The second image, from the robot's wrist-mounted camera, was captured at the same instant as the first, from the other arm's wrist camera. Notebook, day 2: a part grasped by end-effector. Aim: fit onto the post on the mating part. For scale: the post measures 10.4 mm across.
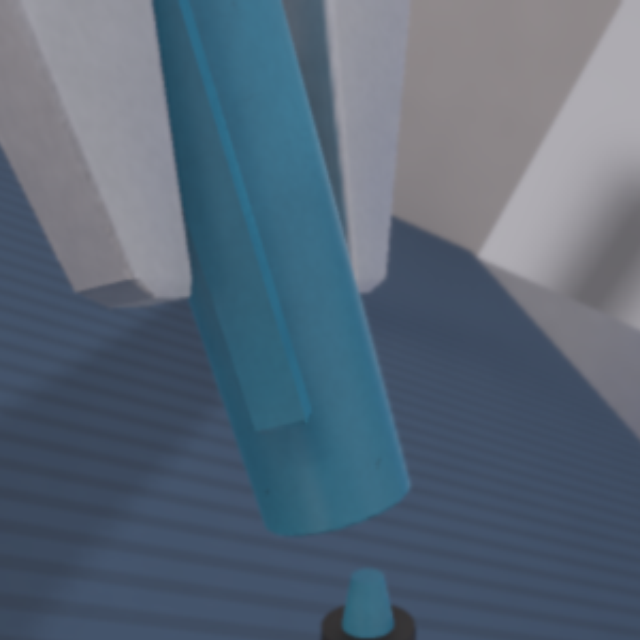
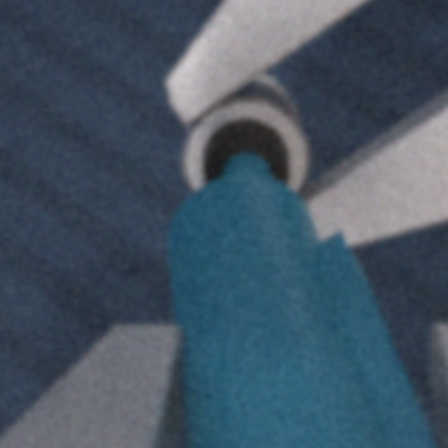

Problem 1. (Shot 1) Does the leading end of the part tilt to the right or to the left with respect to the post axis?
Right
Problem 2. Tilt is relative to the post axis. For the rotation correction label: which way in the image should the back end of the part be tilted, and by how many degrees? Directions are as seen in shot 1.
Right, 14°
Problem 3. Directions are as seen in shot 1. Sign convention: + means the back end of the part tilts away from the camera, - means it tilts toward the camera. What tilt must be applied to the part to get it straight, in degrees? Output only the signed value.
-3
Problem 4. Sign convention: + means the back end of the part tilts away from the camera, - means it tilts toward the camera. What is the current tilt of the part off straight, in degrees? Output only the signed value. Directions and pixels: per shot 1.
+3
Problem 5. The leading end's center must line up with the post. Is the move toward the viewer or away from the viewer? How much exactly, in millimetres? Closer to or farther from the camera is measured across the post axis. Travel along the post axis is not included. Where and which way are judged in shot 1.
2.9 mm toward
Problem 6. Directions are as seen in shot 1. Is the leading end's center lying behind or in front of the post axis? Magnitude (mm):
2.9 mm behind
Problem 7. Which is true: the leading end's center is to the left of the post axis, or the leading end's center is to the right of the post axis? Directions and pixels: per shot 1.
Left
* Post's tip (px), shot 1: (367, 575)
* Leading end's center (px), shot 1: (338, 505)
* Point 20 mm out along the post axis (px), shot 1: (364, 368)
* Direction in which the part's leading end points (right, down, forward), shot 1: [0.26, 0.91, 0.31]
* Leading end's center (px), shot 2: (241, 239)
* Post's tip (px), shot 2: (247, 187)
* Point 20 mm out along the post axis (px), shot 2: (250, 239)
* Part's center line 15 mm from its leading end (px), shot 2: (262, 324)
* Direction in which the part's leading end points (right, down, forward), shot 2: [-0.15, -0.37, 0.92]
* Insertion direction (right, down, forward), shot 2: [-0.04, -0.14, 0.99]
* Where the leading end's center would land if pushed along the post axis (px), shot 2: (241, 223)
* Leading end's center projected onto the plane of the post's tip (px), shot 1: (339, 563)
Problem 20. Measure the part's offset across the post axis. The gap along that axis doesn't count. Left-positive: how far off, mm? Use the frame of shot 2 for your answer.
0.7 mm
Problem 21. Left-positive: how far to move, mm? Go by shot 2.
-0.7 mm
